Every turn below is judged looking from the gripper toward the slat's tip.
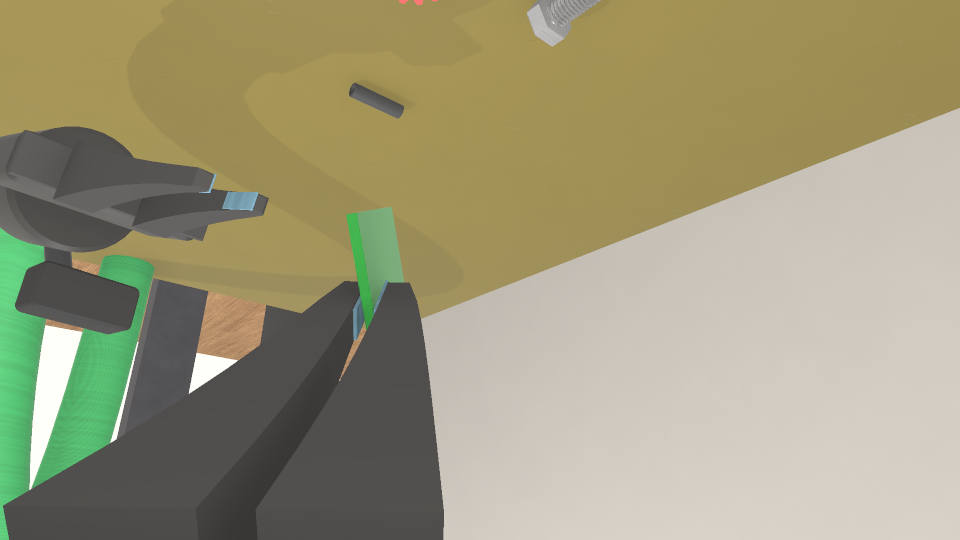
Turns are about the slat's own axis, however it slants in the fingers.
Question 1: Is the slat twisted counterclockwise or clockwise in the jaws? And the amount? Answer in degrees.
counterclockwise, 10.3°
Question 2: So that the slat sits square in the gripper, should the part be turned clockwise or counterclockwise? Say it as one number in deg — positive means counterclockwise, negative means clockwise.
-10.3
